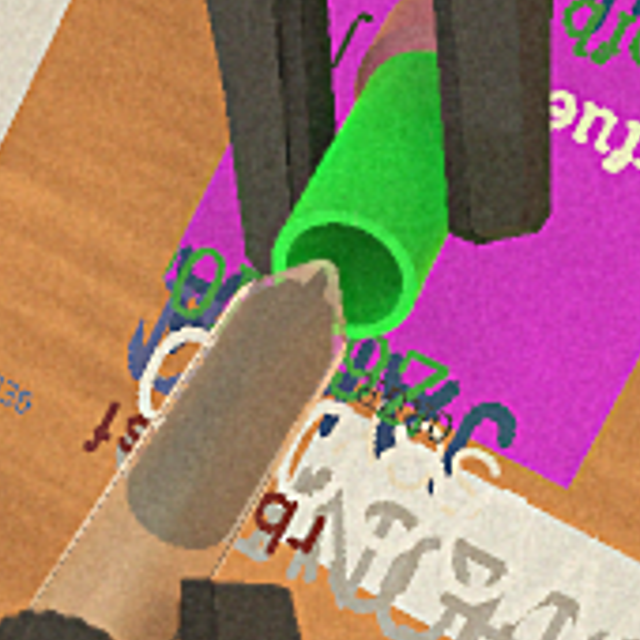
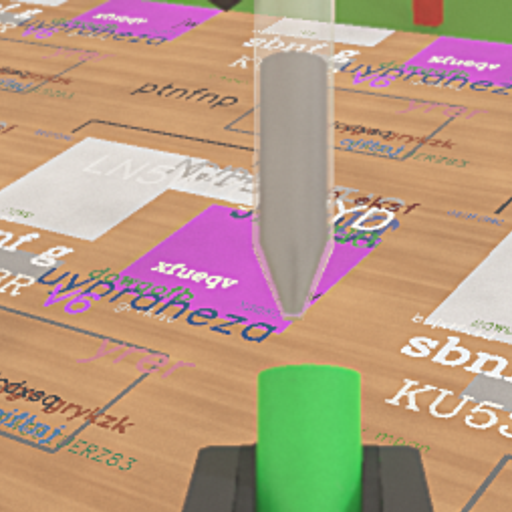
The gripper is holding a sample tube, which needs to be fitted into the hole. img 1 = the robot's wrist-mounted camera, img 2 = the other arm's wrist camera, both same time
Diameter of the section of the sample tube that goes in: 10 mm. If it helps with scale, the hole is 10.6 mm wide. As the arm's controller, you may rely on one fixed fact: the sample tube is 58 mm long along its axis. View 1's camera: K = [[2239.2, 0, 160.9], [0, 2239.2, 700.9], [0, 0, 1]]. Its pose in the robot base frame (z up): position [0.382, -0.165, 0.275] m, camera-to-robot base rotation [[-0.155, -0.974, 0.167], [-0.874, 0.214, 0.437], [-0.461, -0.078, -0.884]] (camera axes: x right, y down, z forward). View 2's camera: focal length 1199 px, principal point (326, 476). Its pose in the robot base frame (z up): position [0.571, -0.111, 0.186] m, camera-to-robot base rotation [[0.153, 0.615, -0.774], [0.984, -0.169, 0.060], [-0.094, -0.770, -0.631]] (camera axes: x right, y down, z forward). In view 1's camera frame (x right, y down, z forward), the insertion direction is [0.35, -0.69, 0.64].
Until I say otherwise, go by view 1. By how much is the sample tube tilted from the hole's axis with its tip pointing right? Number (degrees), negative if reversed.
+2.2
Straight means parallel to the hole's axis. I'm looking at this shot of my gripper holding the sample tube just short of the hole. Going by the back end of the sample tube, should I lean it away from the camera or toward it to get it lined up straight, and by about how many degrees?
Away from the camera, 1.9°
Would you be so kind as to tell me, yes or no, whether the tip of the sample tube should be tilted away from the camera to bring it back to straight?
No
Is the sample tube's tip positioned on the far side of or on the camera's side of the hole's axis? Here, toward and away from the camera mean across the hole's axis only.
Camera's side
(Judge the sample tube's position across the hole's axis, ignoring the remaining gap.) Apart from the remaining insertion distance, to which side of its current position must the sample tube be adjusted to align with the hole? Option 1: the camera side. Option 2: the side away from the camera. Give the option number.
2
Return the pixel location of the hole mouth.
(343, 275)
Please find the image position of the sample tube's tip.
(323, 272)
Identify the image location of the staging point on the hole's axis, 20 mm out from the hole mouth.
(269, 416)
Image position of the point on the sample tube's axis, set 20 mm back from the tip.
(238, 408)
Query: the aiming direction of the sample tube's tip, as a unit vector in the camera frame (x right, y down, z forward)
[0.37, -0.65, 0.66]
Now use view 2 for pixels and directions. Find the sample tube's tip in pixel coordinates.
(292, 318)
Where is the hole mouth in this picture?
(309, 376)
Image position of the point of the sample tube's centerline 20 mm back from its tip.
(293, 160)
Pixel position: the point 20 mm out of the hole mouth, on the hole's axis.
(309, 223)
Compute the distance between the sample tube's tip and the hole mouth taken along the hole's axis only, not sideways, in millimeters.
6.3
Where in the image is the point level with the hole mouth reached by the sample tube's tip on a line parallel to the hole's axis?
(292, 368)
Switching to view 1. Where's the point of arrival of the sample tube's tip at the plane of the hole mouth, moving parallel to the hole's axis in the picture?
(346, 230)
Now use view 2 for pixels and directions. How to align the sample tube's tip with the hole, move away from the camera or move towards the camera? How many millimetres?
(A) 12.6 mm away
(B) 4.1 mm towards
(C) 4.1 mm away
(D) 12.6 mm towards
C
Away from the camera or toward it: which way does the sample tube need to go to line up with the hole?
away
